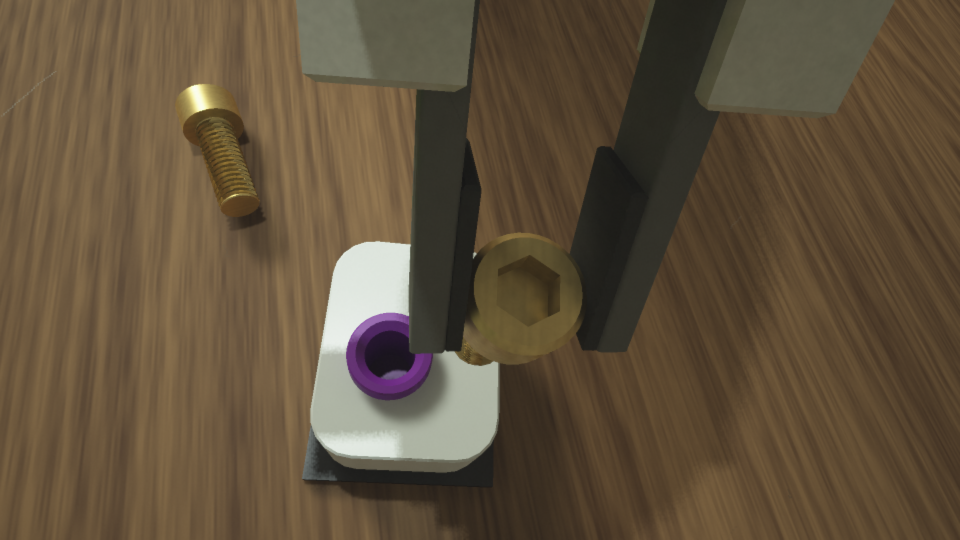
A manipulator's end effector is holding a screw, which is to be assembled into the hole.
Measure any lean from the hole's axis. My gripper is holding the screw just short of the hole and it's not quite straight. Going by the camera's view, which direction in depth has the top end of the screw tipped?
Toward the camera
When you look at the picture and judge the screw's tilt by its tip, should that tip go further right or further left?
The tip should go further right.
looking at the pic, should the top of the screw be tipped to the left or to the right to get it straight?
left
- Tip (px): [477, 339]
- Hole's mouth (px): [390, 352]
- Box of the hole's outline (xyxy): [364, 328, 415, 377]
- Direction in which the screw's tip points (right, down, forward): [-0.17, 0.29, 0.94]
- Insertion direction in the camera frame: [-0.15, 0.43, 0.89]
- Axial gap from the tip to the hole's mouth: 12.7 mm
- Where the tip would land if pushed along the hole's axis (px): [469, 356]
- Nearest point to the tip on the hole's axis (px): [390, 334]
